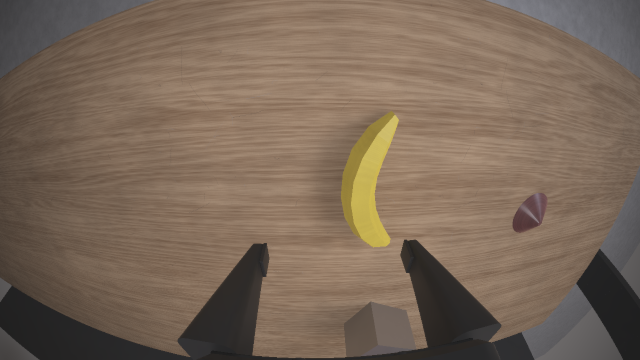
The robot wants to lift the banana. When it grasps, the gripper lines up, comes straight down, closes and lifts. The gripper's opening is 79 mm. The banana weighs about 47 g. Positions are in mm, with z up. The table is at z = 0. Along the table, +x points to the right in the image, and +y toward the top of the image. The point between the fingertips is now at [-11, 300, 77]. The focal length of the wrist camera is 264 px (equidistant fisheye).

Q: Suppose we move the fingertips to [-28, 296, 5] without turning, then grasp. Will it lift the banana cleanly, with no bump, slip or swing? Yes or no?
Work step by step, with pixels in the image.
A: Open fingertips: [261, 191] and [358, 190]
Their height above the table: 5 mm
Way in: a finger hits the banana at [361, 202].
Answer: No
